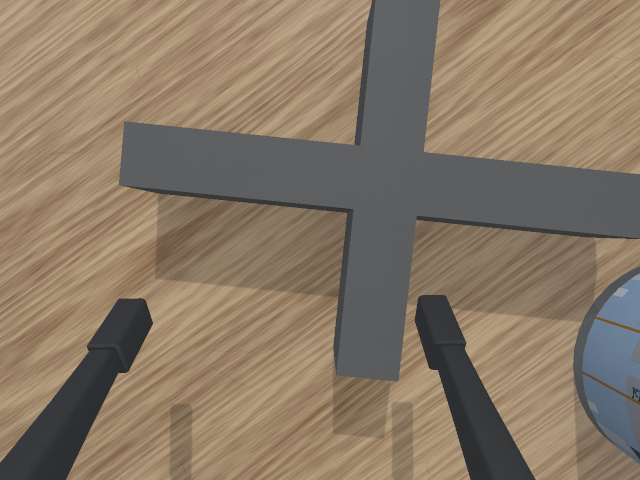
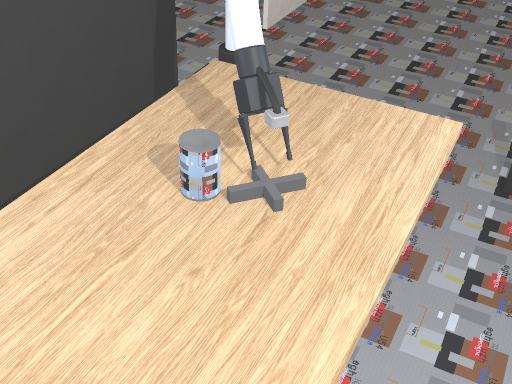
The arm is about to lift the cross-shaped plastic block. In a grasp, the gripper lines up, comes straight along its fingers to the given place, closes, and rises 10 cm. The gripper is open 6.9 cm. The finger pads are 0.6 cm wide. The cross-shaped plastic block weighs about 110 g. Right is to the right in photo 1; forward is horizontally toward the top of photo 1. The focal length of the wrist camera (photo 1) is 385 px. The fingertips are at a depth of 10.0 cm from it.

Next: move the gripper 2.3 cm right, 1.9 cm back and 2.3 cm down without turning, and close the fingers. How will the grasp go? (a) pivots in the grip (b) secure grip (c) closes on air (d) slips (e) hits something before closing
b
